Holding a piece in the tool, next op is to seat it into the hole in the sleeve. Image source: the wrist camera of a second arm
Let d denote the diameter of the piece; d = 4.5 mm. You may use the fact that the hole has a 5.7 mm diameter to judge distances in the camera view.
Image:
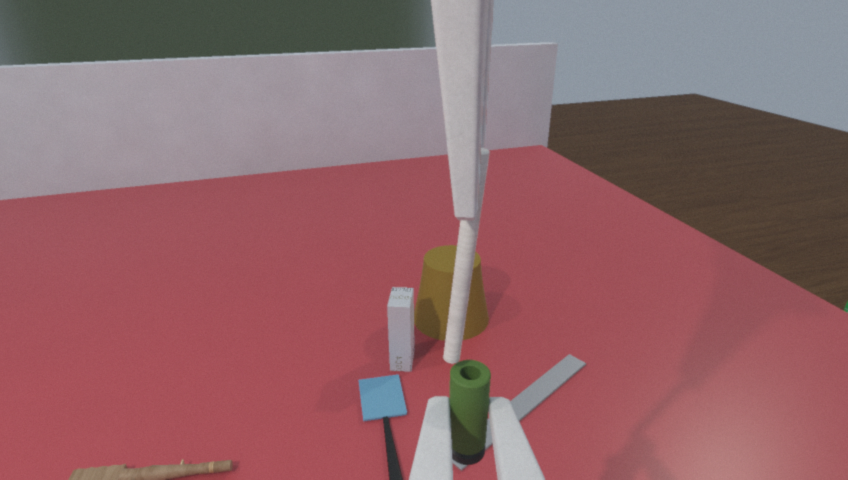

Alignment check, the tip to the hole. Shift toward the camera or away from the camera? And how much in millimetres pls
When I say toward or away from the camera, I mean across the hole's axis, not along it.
Toward, 2.0 mm

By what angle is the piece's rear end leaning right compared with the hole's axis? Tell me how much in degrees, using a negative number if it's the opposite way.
5

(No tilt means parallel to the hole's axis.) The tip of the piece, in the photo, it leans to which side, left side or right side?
left

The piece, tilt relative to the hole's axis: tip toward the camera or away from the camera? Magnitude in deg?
Away, 1°
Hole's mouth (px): (470, 372)
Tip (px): (451, 357)
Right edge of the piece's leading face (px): (459, 358)
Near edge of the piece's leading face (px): (451, 363)
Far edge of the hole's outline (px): (470, 365)
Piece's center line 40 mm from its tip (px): (468, 229)
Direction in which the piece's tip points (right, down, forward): [-0.08, 0.87, 0.48]

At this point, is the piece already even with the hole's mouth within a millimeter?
No
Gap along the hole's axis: 3.0 mm
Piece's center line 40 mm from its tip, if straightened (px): (455, 227)
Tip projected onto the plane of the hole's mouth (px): (451, 366)
